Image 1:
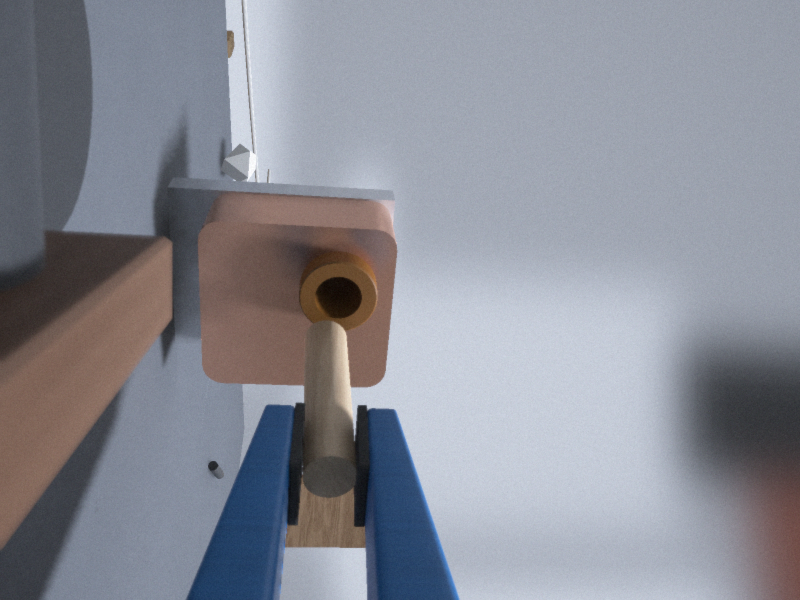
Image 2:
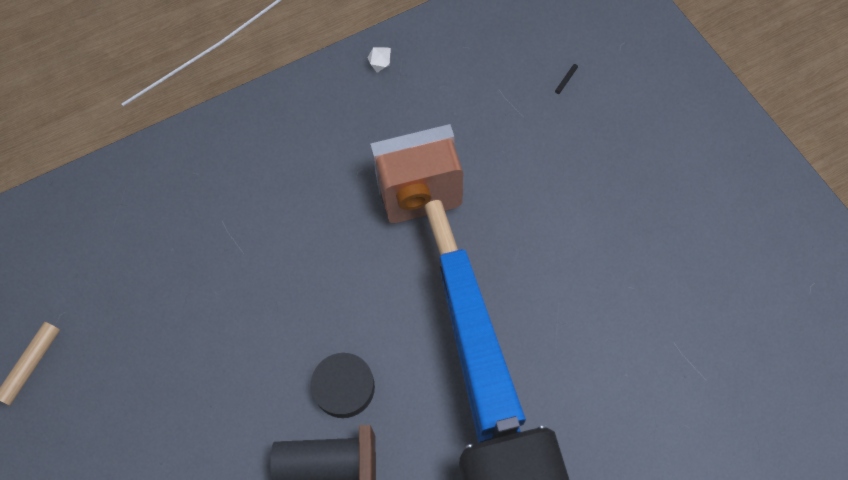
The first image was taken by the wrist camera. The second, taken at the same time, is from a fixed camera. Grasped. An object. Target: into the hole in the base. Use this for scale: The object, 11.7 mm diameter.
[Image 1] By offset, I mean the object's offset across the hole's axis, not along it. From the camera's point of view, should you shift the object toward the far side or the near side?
The near side
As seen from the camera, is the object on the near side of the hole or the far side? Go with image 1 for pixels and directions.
far
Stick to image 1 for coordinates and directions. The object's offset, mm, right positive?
-3.6 mm
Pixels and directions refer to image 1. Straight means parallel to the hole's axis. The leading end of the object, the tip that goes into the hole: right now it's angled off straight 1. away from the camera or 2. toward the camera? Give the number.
2
